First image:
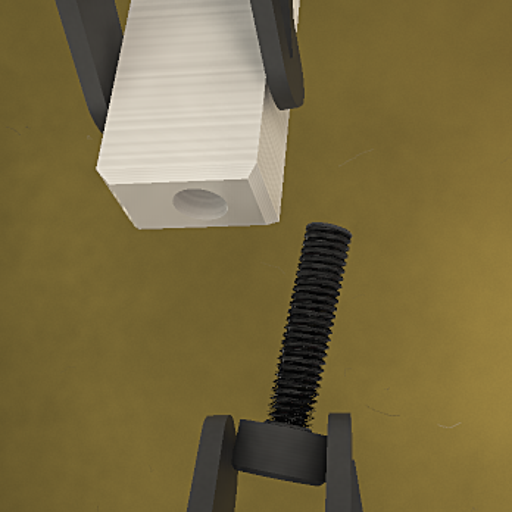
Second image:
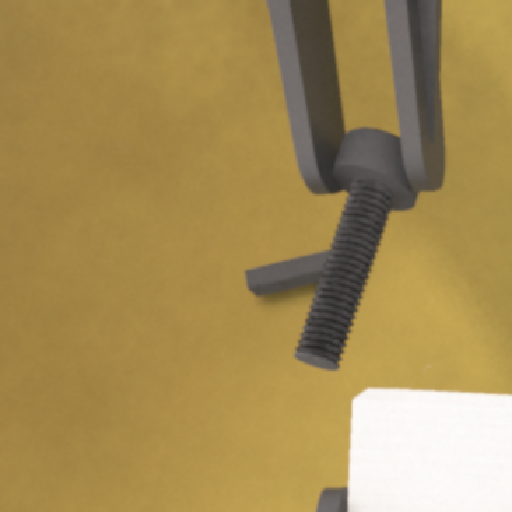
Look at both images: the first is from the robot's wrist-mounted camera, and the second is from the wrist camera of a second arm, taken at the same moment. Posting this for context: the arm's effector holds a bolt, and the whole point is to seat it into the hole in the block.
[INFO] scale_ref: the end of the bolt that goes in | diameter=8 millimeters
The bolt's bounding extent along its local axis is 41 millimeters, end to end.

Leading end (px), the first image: [329, 229]
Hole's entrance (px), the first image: [200, 204]
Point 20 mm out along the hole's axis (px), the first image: [185, 312]
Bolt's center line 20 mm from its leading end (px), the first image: [304, 348]
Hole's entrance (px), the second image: [436, 392]
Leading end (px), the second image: [315, 363]
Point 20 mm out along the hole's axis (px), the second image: [442, 269]
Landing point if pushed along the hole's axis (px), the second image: [314, 384]
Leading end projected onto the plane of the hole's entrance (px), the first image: [330, 211]

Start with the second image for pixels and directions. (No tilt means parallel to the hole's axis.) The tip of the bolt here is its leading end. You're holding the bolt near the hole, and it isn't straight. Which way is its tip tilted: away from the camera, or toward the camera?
toward

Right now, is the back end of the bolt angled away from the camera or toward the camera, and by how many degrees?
Away from the camera, 11 degrees

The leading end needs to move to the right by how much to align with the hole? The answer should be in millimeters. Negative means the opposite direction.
19.8

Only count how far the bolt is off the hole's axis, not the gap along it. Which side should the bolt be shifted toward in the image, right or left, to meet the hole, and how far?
Right, 19.8 mm

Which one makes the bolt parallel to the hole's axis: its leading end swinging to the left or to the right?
Right

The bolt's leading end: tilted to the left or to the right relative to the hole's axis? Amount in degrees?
14° left

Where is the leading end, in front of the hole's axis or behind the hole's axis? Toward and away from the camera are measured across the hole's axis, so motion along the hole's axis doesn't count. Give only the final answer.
Behind
